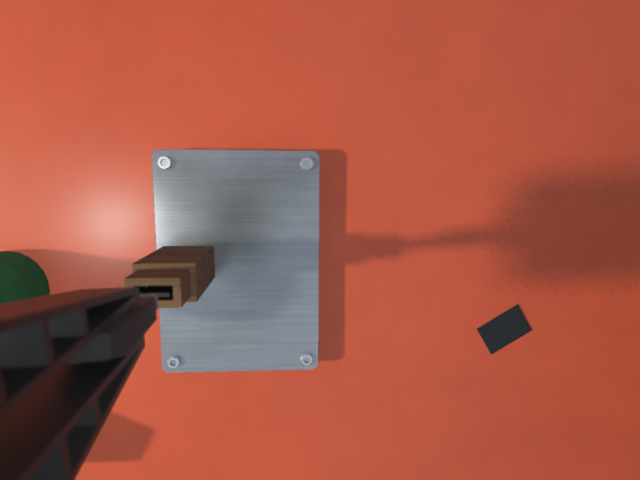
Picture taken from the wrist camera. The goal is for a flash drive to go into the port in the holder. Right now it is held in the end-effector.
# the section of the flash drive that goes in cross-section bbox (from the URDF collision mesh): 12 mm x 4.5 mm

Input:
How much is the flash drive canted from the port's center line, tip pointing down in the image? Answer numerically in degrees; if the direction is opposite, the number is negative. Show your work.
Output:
Tip at (136, 302)
30 mm back along its center line: (107, 326)
If it were straight, that would be at (91, 340)
The difference has a component of 13.5 px up in the image
At about 4.25 px/mm, that's 13.5 / 4.25 = 3.2 mm
Its tail end leans asin(3.2 / 30) = 6° that way, so its tip points down in the image
Final answer: 6

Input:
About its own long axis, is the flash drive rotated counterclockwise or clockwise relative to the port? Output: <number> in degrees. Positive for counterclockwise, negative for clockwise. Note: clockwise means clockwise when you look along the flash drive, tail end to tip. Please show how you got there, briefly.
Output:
Across its tip, its midline runs from (136, 295) to (137, 310)
Matched to the port, that would run from (136, 295) to (136, 310)
So it's rolled about 2° counterclockwise
Final answer: 2

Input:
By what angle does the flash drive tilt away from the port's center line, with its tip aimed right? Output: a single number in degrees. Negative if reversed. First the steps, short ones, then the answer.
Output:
Tip at (136, 302)
30 mm back along its center line: (107, 326)
If it were straight, that would be at (91, 340)
The difference has a component of 16.9 px right
At about 4.55 px/mm, that's 16.9 / 4.55 = 3.7 mm
Its tail end leans asin(3.7 / 30) = 7° that way, so its tip points left
Final answer: -7

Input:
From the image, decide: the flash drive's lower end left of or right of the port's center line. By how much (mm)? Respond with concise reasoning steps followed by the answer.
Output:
Tip at (136, 302), port at (153, 293)
Gap along the axis ≈ 10.2 mm
Pushed straight in, it lands at (147, 293)
Its miss has a component of 5.4 px left
Scale that way ≈ 3.24 px/mm
Offset = 5.4 / 3.24 = 1.7 mm
Final answer: Left, 1.7 mm

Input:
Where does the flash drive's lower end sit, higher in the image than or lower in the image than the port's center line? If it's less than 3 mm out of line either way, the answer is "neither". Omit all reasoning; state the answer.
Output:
neither

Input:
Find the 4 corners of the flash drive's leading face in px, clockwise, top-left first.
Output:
(114, 296), (157, 293), (158, 308), (115, 312)

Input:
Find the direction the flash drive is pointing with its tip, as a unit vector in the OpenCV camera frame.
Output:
[-0.19, -0.04, 0.98]

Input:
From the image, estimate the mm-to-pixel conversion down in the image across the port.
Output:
3.1

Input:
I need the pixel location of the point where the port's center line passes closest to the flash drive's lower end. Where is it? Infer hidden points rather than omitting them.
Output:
(142, 302)
